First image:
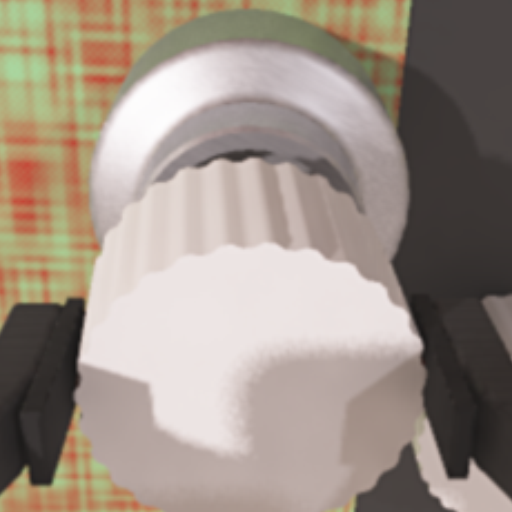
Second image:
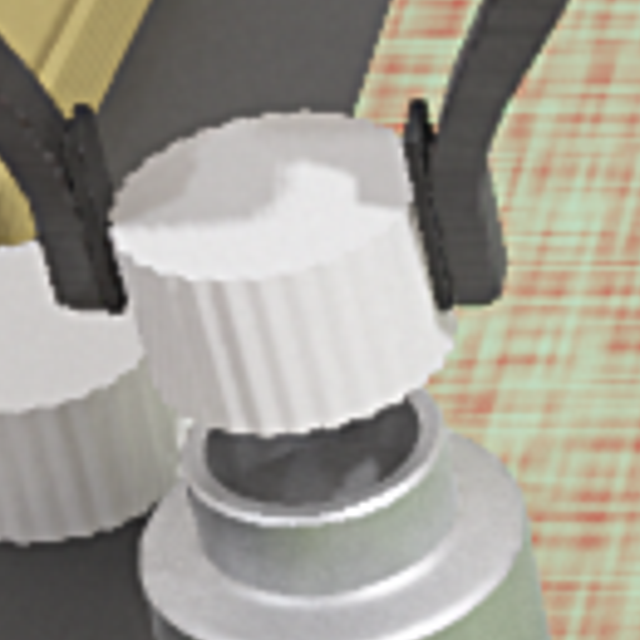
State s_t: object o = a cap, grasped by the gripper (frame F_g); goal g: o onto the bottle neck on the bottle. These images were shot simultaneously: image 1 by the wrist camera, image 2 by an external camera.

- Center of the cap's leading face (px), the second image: (305, 346)
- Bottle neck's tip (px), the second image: (312, 438)
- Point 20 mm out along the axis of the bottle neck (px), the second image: (285, 316)
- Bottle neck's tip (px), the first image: (250, 244)
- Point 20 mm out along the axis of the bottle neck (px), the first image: (251, 307)
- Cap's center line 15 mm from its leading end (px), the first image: (249, 361)
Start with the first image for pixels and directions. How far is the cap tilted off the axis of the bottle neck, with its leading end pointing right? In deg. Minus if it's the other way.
-3
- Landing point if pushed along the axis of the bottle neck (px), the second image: (323, 427)
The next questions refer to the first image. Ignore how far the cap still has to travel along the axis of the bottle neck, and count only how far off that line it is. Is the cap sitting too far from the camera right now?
Yes
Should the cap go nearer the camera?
Yes
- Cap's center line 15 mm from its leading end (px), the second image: (279, 249)
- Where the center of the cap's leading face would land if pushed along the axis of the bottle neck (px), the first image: (243, 258)
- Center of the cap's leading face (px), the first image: (243, 299)
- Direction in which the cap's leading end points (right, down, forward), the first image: [-0.08, -0.55, 0.83]
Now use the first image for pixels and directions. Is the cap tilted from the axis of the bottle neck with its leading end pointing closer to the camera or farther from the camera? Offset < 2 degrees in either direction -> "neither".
Closer
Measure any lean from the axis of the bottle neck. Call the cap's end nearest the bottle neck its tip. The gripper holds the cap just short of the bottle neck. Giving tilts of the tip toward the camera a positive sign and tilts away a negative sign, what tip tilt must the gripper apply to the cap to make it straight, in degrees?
-3°
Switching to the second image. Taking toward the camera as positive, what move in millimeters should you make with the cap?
1.7 mm
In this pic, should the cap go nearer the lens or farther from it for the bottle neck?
Nearer
